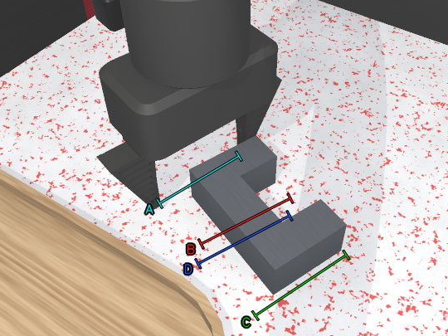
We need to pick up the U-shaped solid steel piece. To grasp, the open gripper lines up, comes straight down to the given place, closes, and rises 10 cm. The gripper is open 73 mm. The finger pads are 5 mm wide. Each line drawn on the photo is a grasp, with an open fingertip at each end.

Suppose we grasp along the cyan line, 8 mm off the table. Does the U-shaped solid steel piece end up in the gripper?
No.
